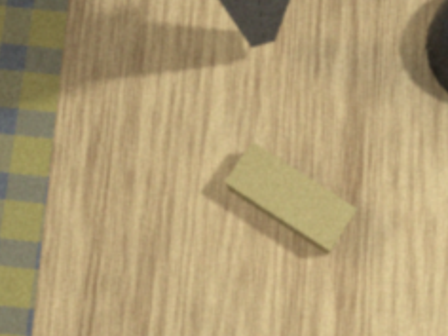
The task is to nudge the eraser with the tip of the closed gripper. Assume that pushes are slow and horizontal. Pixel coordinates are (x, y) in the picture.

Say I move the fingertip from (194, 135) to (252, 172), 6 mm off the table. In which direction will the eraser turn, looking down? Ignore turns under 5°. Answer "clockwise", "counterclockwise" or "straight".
straight
